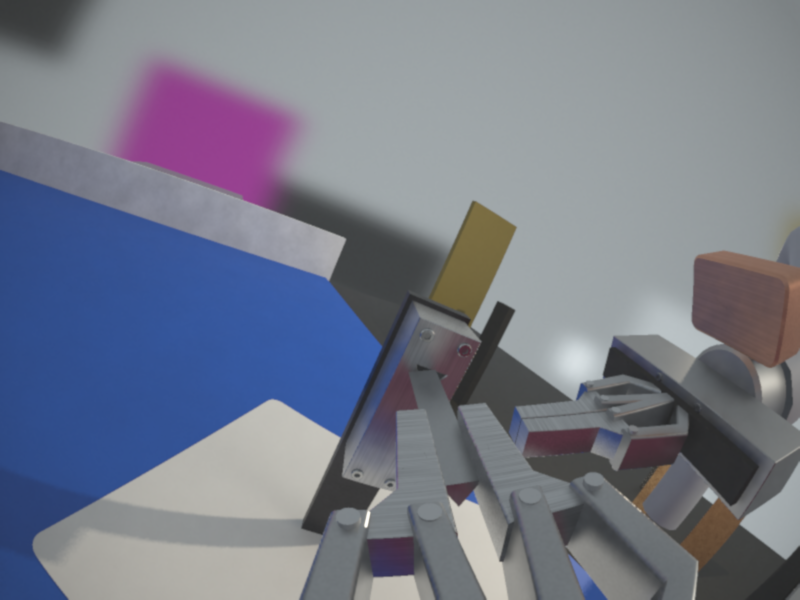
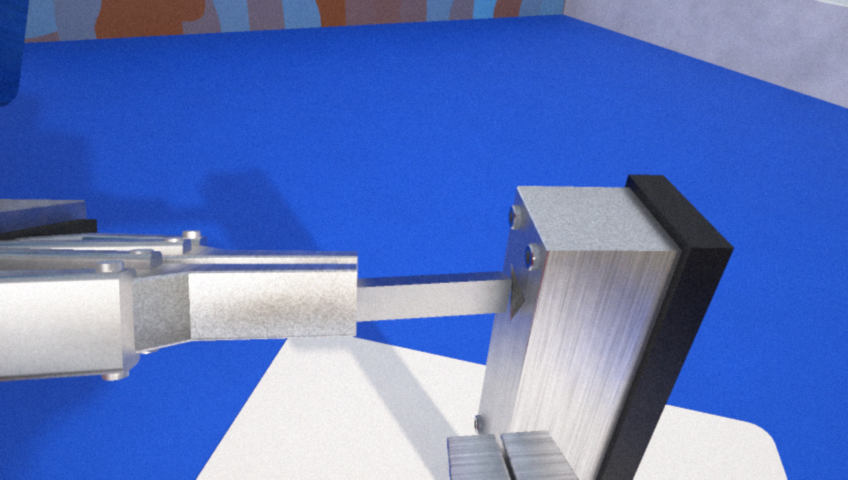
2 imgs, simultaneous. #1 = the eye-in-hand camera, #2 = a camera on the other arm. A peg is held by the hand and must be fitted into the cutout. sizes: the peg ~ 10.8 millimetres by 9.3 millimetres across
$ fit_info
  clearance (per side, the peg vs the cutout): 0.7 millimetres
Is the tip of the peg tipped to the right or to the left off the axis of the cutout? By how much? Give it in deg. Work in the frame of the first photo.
1 degree left
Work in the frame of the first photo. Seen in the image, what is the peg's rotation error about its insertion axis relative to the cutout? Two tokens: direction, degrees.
anticlockwise 26
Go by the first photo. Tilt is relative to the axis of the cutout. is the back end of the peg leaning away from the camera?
yes
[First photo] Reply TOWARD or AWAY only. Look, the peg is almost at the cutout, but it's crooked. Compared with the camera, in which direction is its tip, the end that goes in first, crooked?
TOWARD
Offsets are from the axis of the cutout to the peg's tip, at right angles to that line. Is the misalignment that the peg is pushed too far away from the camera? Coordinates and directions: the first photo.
No
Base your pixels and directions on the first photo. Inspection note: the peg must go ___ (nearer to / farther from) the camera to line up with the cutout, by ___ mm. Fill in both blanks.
Farther from, 1.9 mm
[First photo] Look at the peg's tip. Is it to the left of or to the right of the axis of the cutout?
left
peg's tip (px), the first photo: x=422, y=377
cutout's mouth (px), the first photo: x=427, y=378
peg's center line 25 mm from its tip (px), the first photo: x=433, y=411
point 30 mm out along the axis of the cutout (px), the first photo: x=440, y=417
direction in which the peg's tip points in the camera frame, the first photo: [-0.09, -0.24, 0.97]
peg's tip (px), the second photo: x=506, y=287
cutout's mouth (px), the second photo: x=515, y=295
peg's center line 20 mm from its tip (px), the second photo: x=425, y=292
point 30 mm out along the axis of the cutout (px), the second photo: x=390, y=295
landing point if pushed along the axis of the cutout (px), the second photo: x=512, y=287
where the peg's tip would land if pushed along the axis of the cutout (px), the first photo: x=421, y=375
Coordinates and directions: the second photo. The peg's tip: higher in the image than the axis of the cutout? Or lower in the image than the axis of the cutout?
higher
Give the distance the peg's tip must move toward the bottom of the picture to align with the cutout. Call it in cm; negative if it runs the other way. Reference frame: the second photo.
0.18
